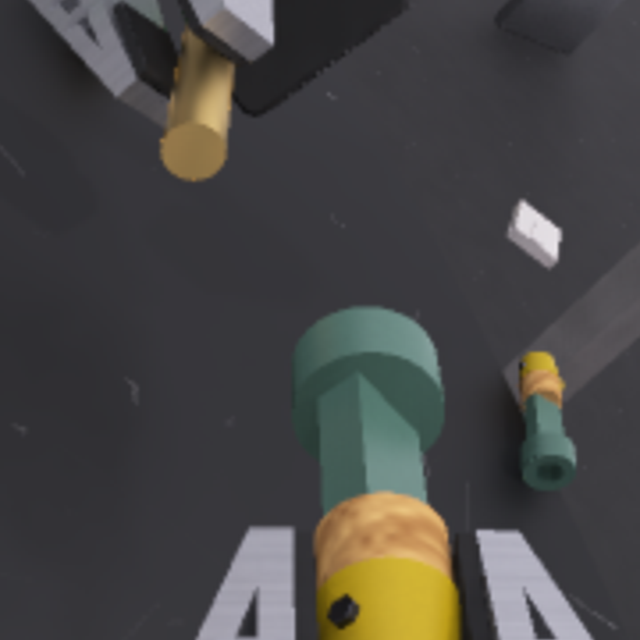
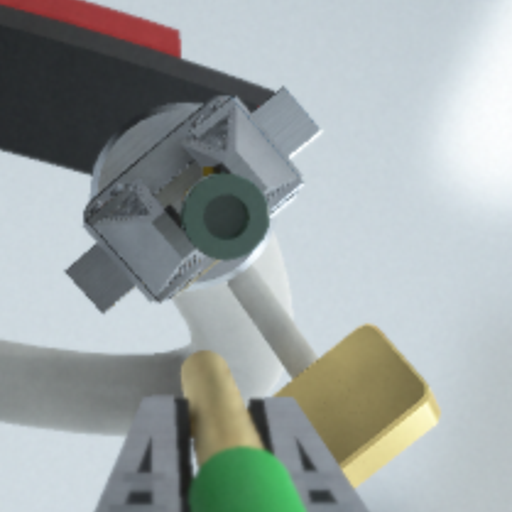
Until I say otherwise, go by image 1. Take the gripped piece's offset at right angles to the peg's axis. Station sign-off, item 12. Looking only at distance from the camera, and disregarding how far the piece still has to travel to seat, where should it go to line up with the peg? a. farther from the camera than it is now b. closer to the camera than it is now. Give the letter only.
b
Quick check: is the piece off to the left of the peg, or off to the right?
It's off to the right.
